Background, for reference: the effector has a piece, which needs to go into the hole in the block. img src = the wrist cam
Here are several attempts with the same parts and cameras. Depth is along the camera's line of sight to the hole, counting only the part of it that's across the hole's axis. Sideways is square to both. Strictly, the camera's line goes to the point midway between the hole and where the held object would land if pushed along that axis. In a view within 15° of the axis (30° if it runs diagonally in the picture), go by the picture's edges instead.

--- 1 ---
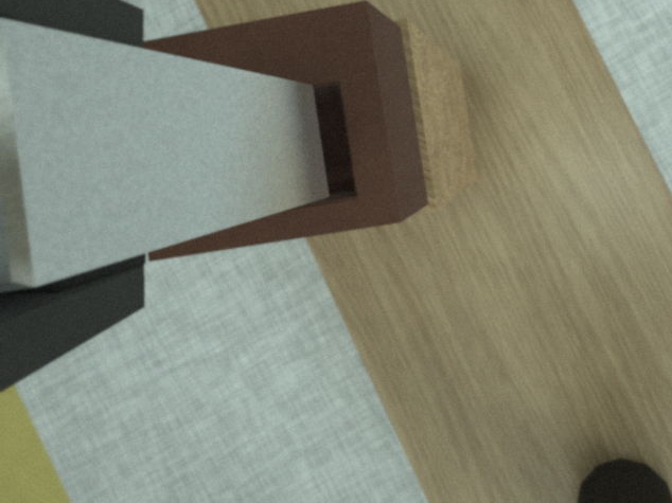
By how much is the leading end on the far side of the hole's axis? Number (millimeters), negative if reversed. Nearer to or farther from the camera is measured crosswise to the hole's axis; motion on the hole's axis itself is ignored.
0

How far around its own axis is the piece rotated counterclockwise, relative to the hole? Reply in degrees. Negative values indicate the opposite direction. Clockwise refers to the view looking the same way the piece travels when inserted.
0.0

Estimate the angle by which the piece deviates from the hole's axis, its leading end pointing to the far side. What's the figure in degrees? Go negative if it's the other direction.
0.0

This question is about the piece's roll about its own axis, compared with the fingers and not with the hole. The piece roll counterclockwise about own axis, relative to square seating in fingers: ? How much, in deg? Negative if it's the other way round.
7.9

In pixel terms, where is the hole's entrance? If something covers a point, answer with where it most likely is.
(291, 149)

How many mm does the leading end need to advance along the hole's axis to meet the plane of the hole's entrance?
12 mm

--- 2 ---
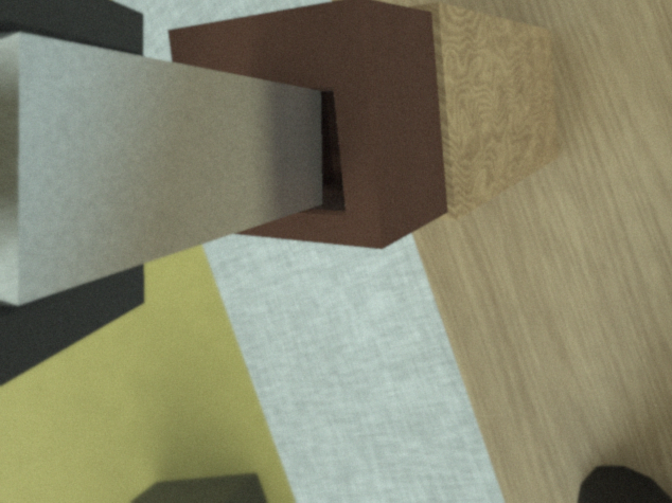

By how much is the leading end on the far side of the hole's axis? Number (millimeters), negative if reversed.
0

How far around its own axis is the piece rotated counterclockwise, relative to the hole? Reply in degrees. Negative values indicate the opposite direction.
-1.0

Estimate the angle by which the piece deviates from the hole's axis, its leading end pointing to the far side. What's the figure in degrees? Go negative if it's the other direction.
20.6

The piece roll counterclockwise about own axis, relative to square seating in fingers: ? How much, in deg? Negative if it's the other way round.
0.0

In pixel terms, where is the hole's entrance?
(292, 152)

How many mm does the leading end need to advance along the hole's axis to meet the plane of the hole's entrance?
8 mm

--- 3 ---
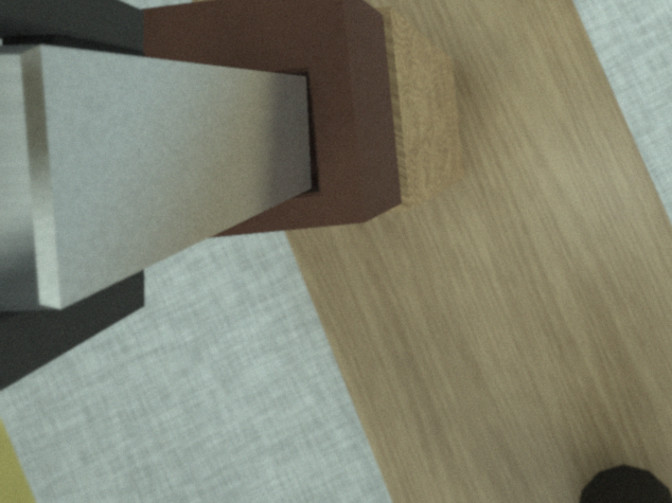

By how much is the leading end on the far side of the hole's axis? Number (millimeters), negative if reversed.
-2

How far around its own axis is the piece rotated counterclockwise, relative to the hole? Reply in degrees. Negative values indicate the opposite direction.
-4.8

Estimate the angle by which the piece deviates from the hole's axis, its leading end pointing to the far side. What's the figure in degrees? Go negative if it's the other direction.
5.1

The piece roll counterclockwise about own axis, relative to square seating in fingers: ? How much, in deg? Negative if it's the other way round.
0.2

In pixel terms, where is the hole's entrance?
(253, 137)

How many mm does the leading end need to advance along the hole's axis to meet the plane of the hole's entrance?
3 mm

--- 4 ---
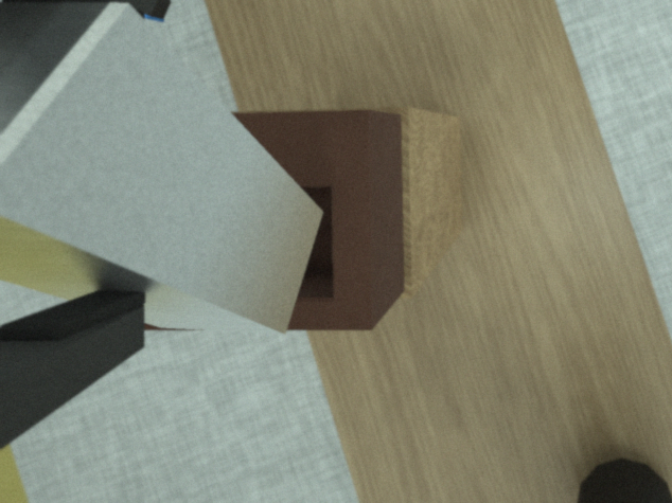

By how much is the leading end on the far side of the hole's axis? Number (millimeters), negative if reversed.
-6

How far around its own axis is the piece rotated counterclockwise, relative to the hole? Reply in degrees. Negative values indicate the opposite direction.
-2.9

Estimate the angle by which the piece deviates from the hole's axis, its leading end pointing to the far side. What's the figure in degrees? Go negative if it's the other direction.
15.2

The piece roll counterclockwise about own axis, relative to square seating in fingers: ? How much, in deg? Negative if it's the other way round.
-3.2

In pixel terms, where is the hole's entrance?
(277, 243)

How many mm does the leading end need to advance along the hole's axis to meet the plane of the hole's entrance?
24 mm

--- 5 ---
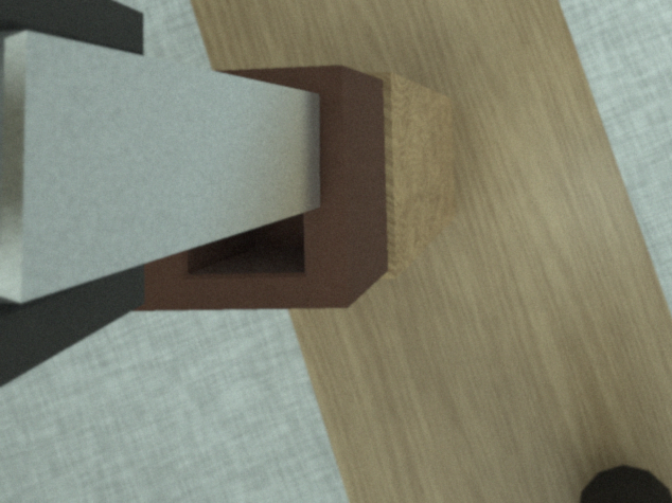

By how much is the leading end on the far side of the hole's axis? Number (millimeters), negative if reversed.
-11

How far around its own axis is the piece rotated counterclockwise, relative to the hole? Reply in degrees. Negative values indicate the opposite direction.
-0.7

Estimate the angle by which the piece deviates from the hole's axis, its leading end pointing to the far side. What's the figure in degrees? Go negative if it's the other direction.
0.6

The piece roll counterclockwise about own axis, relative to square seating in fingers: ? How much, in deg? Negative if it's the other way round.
0.0

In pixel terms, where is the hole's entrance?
(242, 213)

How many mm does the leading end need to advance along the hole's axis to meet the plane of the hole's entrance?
2 mm

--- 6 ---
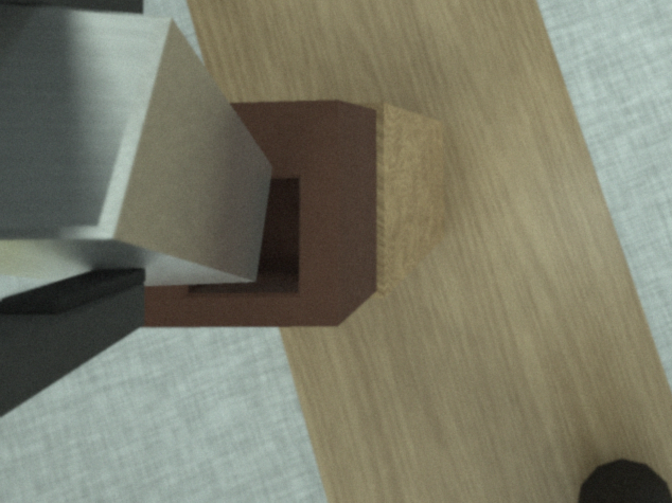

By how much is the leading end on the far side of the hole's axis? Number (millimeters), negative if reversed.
-2

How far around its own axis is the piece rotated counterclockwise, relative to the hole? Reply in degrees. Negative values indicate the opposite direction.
0.0

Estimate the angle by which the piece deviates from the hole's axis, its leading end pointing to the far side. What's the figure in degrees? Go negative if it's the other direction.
22.6

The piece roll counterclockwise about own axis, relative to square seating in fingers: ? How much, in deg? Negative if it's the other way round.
-3.9

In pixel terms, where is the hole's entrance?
(241, 236)

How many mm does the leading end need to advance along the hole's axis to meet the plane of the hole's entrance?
18 mm
